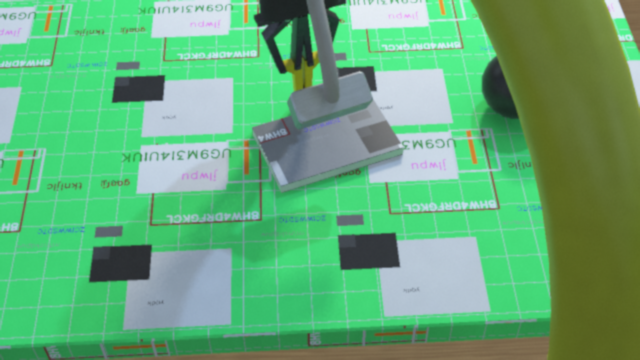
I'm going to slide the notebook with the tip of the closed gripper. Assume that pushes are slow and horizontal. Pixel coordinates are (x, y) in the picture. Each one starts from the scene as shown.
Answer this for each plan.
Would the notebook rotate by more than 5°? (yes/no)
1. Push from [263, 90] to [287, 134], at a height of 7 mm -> yes
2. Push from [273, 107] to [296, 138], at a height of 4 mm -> yes
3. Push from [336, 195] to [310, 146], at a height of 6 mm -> yes
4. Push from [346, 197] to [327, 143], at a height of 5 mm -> no
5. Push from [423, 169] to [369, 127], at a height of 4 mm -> yes
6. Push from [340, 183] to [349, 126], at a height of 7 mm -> yes
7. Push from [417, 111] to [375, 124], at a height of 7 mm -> no
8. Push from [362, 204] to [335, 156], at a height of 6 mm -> no
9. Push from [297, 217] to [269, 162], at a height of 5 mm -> yes
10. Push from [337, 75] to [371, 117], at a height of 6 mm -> yes
